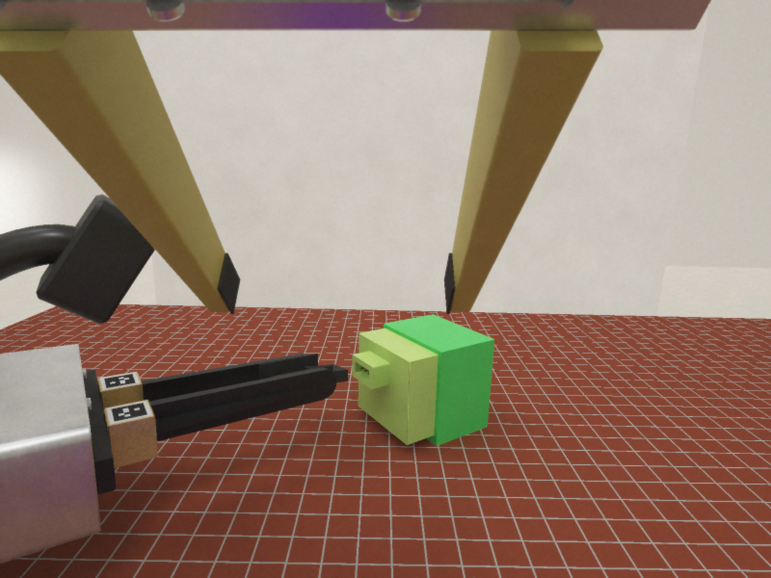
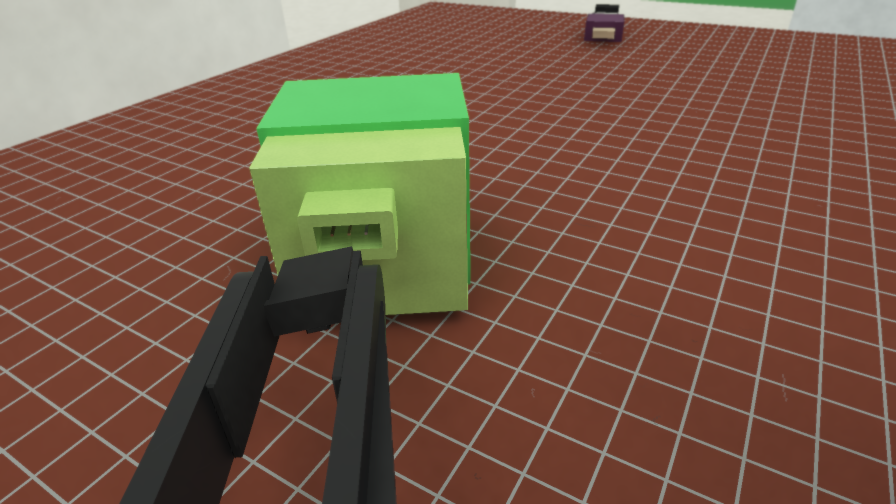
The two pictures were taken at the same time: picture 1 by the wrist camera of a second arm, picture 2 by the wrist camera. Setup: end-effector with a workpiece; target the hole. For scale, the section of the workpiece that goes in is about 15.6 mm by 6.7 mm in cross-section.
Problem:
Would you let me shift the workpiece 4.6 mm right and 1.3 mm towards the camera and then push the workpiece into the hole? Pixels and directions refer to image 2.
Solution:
No. Tilt the workpiece's tail end 9° away from the camera, pivoting on its leading end. Twist it 8° clockwise, as seen from its tail end. Then make that move, and push it straight in.
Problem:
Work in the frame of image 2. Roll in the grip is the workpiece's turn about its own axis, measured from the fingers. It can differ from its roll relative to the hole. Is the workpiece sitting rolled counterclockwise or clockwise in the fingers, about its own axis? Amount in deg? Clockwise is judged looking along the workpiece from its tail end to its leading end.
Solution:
8° counterclockwise
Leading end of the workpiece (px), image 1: [340, 372]
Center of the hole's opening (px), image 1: [361, 371]
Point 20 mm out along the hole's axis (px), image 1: [331, 379]
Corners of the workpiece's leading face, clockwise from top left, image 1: [333, 364], [348, 369], [347, 381], [333, 375]
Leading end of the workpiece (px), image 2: [322, 265]
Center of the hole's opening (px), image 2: [348, 237]
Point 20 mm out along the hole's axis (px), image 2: [339, 288]
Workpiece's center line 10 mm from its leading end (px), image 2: [317, 287]
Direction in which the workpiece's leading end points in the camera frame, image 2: [-0.10, -0.44, 0.89]
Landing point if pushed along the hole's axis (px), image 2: [328, 238]
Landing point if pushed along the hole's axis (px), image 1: [357, 368]
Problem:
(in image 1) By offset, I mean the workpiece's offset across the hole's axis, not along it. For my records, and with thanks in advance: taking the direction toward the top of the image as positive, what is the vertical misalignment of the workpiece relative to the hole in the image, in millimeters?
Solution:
+2.3 mm
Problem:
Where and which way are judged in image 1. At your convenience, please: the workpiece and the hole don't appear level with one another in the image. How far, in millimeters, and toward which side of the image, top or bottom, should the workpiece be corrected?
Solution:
Toward the bottom, 2.3 mm
